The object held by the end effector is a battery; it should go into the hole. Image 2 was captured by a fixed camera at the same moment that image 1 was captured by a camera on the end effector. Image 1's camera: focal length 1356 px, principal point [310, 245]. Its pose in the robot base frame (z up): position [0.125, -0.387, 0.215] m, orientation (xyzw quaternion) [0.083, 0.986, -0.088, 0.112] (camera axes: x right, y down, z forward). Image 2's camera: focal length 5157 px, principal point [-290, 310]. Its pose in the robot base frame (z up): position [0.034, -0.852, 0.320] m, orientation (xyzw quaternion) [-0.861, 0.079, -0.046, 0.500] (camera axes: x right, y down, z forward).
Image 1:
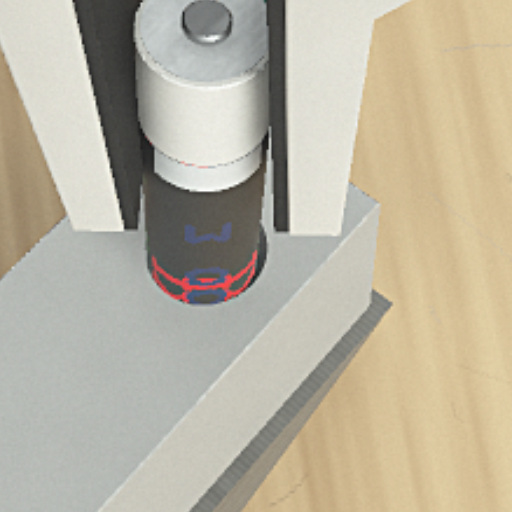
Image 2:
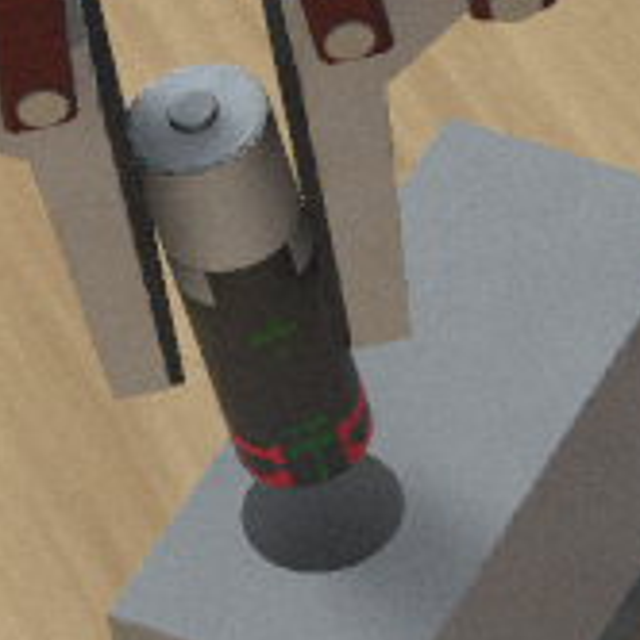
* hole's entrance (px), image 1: [206, 248]
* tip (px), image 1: [202, 256]
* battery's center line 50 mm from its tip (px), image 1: [206, 26]
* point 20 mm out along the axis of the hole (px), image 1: [195, 175]
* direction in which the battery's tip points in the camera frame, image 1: [-0.08, 0.46, 0.89]
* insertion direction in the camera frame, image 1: [0.00, 0.45, 0.89]
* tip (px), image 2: [304, 434]
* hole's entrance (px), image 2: [322, 509]
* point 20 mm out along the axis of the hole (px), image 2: [295, 384]
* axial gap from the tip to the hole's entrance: 6.7 mm
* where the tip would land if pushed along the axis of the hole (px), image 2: [313, 475]
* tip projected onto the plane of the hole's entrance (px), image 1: [205, 278]
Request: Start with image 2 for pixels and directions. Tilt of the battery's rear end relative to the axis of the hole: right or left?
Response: left
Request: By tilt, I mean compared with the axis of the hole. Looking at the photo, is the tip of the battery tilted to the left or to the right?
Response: To the right.
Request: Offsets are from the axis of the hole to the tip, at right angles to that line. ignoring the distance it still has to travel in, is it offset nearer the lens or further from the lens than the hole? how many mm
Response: further from the lens, 4.6 mm
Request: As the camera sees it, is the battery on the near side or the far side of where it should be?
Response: the far side
